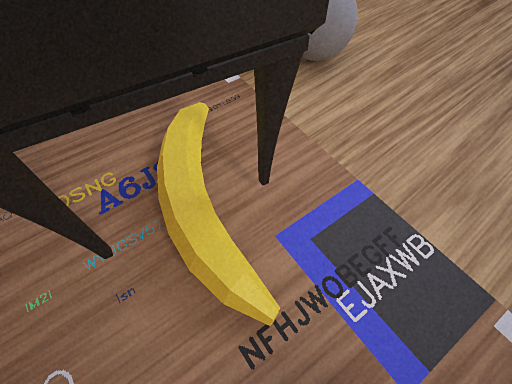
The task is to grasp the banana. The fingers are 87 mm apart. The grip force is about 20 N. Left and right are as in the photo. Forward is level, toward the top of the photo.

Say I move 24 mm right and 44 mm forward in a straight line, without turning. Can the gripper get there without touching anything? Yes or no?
No
